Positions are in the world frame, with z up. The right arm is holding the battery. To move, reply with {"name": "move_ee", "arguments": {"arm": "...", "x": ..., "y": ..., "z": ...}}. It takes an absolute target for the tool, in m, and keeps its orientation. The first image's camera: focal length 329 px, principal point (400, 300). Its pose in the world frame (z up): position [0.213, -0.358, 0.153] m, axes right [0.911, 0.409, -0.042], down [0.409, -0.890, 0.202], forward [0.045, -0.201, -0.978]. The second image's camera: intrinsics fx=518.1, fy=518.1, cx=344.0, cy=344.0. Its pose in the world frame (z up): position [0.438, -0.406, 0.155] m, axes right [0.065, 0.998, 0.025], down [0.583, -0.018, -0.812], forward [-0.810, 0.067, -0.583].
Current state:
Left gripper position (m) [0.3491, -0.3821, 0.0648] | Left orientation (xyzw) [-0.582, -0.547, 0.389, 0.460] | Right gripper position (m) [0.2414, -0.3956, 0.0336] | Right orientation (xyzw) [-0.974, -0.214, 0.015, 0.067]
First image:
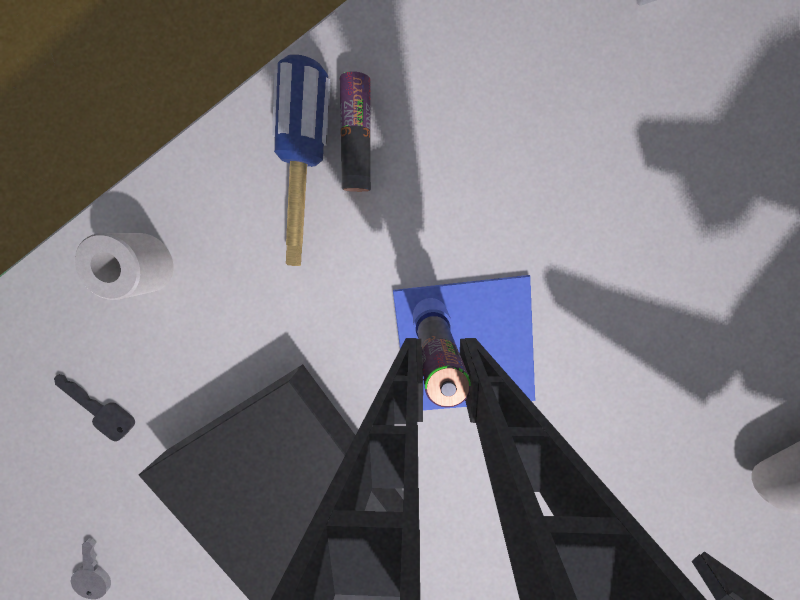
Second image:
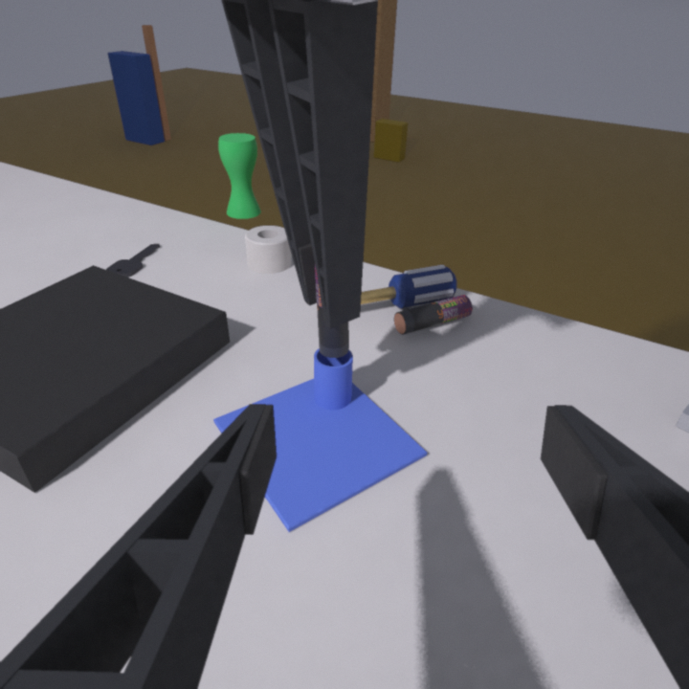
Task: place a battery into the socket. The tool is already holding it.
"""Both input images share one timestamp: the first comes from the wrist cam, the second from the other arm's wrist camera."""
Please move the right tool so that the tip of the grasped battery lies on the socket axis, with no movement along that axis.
{"name": "move_ee", "arguments": {"arm": "right", "x": 0.2416, "y": -0.3959, "z": 0.0336}}

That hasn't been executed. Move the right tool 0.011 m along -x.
{"name": "move_ee", "arguments": {"arm": "right", "x": 0.2304, "y": -0.3956, "z": 0.0336}}

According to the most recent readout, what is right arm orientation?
[-0.974, -0.214, 0.015, 0.067]
